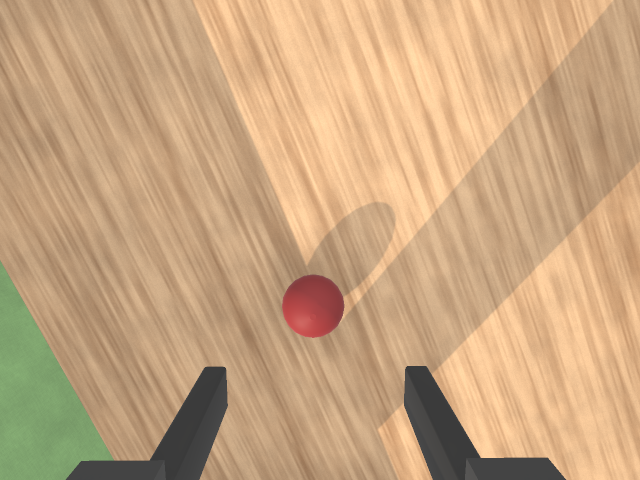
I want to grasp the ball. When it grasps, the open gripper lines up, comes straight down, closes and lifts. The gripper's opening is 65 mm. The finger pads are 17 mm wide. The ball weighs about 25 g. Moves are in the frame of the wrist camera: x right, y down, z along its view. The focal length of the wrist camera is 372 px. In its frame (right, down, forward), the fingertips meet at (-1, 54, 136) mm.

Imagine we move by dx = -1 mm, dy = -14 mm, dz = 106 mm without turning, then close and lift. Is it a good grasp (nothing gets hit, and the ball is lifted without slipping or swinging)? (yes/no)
no

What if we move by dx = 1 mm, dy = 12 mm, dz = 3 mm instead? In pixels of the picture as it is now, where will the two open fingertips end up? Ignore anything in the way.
(232, 416) and (405, 415)

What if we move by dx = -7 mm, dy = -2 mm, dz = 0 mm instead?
(209, 383) and (386, 382)

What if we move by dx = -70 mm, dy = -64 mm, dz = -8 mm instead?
(16, 212) and (205, 212)

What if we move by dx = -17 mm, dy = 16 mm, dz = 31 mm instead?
(205, 395) and (350, 394)
